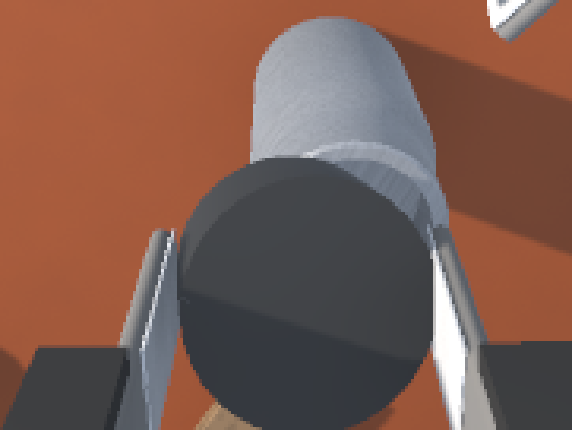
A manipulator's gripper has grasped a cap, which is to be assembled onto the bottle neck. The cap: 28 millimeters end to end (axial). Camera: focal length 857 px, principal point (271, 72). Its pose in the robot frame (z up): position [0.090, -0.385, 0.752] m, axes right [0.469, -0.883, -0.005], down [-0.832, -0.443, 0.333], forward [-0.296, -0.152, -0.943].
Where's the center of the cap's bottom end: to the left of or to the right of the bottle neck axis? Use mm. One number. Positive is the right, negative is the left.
-16
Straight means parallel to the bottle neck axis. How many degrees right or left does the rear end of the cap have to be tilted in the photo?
10.0° left.
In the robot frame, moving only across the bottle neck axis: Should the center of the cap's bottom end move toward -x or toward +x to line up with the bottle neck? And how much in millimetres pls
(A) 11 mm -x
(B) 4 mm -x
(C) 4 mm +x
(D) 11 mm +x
D
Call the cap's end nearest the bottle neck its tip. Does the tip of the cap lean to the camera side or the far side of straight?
It leans to the far side, by 15.9°.
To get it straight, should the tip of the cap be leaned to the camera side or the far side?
Lean it 15.9° to the camera side.
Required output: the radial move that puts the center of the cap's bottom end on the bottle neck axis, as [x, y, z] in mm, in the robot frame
[10.7, -12.0, 0.0]
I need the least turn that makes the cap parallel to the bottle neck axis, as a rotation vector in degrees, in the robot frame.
[0, -19, 0]
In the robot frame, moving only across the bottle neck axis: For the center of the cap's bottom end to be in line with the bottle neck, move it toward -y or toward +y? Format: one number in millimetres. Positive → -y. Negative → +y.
12
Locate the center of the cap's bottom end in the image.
(289, 267)
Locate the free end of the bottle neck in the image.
(353, 230)
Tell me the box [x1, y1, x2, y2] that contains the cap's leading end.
[175, 155, 398, 378]
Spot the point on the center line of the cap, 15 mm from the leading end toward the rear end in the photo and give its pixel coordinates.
(300, 287)
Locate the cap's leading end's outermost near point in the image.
(272, 157)
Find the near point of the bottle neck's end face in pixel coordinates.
(347, 147)
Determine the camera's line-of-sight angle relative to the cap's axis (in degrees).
18.0
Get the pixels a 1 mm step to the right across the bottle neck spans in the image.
4.2
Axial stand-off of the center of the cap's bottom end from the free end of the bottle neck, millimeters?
10 mm
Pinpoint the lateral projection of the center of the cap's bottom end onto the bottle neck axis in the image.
(357, 253)
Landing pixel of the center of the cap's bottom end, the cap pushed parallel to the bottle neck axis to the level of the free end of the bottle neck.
(288, 244)
